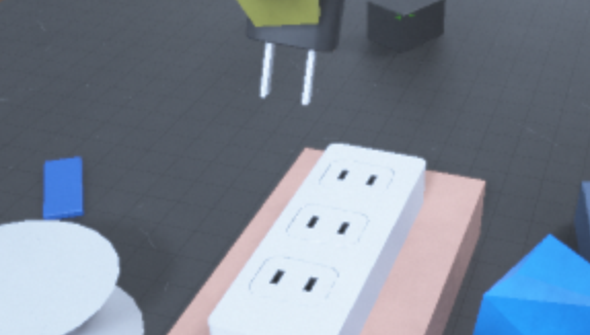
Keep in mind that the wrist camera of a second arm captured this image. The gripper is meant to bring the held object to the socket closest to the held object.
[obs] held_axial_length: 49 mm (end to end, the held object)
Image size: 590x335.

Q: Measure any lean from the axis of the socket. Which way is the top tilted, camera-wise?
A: Away from the camera.

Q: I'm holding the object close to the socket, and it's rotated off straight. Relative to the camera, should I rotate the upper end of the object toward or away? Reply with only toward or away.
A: toward

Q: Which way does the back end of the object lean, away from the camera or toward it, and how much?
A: Away from the camera, 17.4 degrees.

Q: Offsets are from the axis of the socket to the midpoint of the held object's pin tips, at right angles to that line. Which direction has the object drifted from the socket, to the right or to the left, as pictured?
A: It has drifted to the right.

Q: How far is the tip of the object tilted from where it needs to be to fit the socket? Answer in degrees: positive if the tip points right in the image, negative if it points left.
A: -11.0°
